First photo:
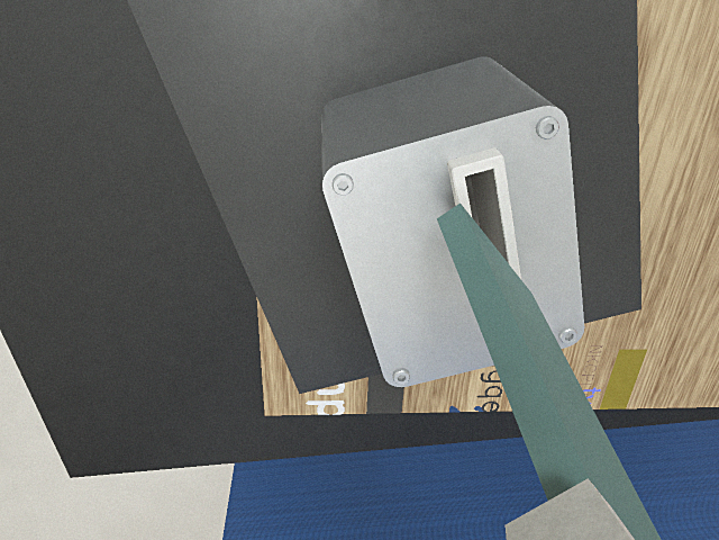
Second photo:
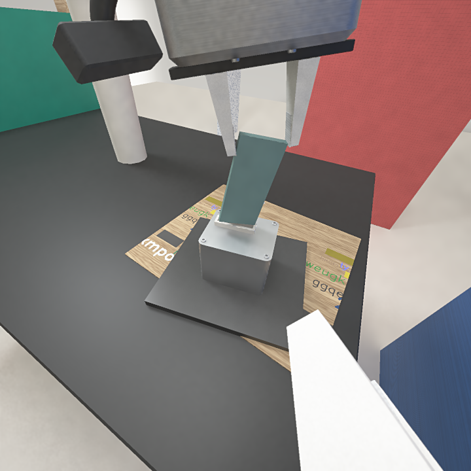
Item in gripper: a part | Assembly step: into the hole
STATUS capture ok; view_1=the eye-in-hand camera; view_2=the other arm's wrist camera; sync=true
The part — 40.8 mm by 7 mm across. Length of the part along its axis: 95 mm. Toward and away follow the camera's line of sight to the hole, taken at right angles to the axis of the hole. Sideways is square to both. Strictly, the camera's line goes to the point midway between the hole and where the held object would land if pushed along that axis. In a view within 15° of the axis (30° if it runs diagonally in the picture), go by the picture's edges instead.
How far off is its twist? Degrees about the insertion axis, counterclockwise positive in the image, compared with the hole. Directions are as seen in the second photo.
+22.9

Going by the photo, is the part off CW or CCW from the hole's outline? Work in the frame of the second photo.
It's off 22.9° CCW.

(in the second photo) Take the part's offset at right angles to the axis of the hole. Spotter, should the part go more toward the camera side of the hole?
No

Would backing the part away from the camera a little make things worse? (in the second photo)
No

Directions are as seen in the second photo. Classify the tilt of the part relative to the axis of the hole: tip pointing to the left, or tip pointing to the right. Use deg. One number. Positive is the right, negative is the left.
-10.2

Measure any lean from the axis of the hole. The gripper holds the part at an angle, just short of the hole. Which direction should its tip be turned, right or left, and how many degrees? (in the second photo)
Right, 10.2 degrees

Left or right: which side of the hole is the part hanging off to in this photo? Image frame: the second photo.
right

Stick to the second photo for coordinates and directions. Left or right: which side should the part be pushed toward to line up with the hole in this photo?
left

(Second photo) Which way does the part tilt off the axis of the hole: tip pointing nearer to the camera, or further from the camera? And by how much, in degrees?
1.3° further
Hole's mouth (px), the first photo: [491, 242]
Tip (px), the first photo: [487, 258]
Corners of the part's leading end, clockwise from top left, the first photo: [436, 218], [460, 202], [531, 292], [510, 305]
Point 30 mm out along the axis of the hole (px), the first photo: [525, 305]
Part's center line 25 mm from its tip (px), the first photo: [519, 325]
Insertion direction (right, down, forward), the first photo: [-0.06, -0.51, 0.86]
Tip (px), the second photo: [236, 221]
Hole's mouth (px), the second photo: [235, 222]
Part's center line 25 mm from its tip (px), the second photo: [242, 204]
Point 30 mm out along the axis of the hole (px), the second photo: [237, 200]
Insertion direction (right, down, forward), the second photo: [-0.04, 0.74, 0.68]
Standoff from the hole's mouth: 0.38 cm
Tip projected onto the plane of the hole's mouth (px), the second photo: [236, 224]
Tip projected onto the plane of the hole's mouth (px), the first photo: [483, 251]
